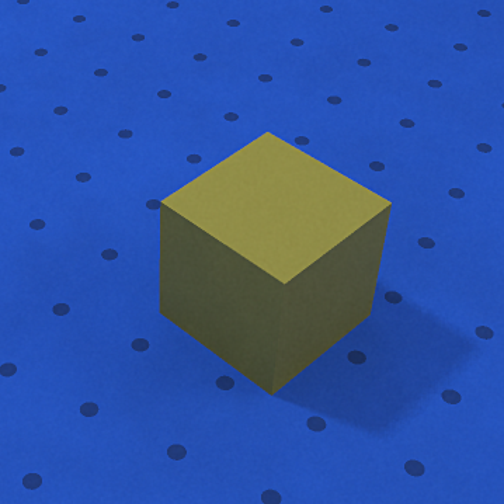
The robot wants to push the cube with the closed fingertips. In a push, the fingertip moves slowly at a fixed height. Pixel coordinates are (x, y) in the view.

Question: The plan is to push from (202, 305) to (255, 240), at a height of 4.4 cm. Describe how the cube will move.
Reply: It slides along with almost no turn.
